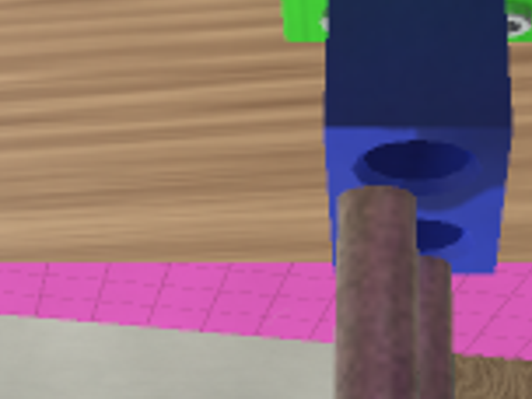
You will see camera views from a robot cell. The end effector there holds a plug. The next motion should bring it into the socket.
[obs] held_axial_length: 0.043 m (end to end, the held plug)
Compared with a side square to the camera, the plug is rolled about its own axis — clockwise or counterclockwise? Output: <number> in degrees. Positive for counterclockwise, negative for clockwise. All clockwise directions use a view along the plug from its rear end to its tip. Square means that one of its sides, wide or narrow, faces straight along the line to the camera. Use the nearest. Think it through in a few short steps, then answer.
Across its tip, its midline runs from (361, 238) to (432, 232)
Square to the camera, that would run from (361, 235) to (432, 235)
So it's rolled about 11° counterclockwise
So: 11

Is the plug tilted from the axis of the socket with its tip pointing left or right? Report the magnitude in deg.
0°

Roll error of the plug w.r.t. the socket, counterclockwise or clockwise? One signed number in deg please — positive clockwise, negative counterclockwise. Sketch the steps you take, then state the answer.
Across its tip, its midline runs from (361, 238) to (432, 232)
Matched to the socket, that would run from (361, 235) to (432, 235)
So it's rolled about 12° counterclockwise
So: -12

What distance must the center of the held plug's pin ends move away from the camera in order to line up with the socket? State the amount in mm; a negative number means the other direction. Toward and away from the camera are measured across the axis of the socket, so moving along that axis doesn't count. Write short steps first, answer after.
Tip at (396, 235), socket at (416, 207)
Gap along the axis ≈ 4.0 mm
Pushed straight in, it lands at (396, 172)
Its miss has a component of 35.7 px closer to the camera
Scale that way ≈ 6.42 px/mm
Offset = 35.7 / 6.42 = 5.6 mm
So: 5.6

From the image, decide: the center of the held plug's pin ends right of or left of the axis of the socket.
left

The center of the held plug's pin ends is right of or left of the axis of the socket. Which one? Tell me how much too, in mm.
left, 1.2 mm

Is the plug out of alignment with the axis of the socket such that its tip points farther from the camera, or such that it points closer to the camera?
closer

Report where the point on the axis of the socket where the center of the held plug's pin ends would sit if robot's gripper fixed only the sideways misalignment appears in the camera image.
(416, 269)

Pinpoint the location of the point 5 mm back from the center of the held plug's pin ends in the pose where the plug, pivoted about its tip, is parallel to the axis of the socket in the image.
(397, 319)

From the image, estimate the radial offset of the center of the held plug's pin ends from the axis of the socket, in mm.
5.7 mm
